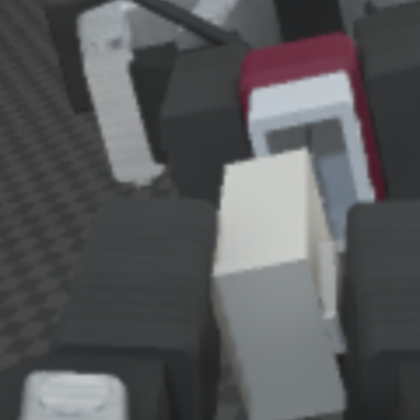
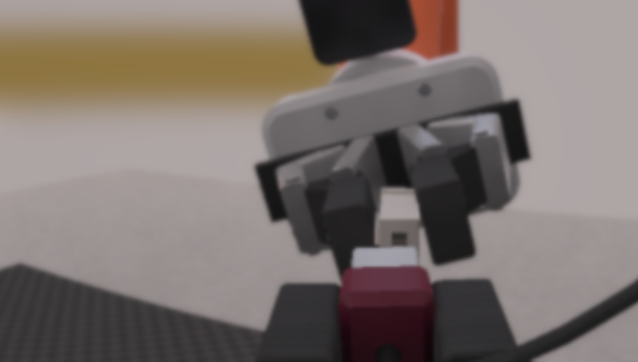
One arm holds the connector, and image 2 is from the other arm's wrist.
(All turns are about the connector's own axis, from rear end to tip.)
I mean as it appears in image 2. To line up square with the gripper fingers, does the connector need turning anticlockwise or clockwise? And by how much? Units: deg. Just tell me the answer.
14° anticlockwise
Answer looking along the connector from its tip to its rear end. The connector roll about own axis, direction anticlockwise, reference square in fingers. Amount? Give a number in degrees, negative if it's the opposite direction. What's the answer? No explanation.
-14
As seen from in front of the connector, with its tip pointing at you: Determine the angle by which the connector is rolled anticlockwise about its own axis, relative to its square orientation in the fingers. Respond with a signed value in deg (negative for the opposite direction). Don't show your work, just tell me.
-14
